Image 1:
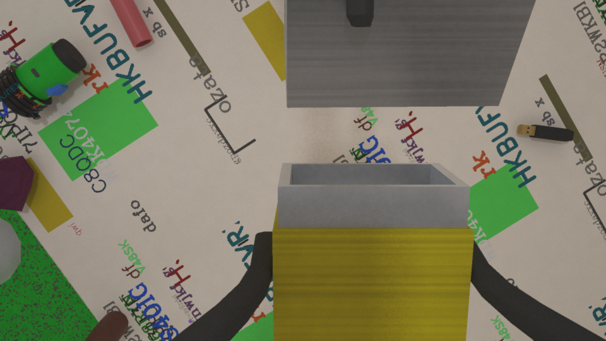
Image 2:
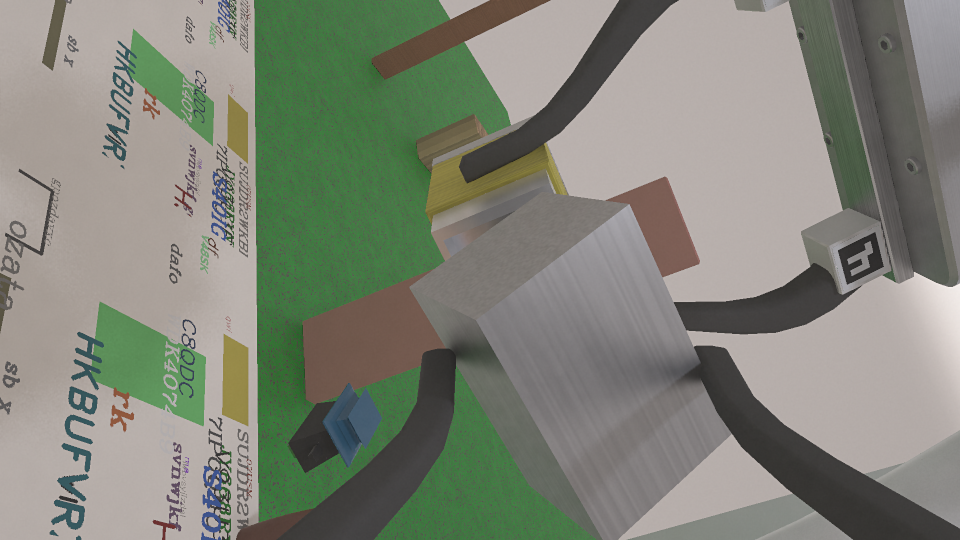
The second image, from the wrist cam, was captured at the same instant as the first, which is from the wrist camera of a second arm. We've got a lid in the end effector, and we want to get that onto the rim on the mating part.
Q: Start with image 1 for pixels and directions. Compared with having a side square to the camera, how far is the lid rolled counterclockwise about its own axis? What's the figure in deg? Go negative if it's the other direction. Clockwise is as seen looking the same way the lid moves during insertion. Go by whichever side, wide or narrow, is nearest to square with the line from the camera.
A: 14
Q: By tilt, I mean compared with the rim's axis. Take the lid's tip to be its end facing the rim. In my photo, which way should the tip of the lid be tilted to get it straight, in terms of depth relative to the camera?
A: Toward the camera
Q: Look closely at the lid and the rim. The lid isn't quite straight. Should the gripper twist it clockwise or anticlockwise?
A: clockwise
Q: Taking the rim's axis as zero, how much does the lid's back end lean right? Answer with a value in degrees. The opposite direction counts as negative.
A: 5
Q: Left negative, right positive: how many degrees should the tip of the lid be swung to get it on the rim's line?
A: 5°
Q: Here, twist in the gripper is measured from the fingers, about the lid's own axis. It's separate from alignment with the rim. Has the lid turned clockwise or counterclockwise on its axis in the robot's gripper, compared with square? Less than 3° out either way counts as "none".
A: Counterclockwise
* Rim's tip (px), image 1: (366, 173)
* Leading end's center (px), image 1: (382, 72)
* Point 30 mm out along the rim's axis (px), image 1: (369, 69)
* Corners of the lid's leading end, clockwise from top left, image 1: (284, 43), (460, 42), (498, 106), (286, 108)
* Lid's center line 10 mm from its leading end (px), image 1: (387, 39)
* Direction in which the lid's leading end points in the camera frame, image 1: [-0.02, 0.74, 0.67]
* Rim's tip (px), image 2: (530, 295)
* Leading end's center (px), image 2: (534, 343)
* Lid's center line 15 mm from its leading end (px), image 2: (573, 361)
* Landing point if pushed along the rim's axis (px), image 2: (526, 283)
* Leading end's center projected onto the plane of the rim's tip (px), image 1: (378, 173)
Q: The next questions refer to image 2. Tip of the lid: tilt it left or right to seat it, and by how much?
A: Right by 28°
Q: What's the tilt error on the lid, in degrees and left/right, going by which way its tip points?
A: 28° left
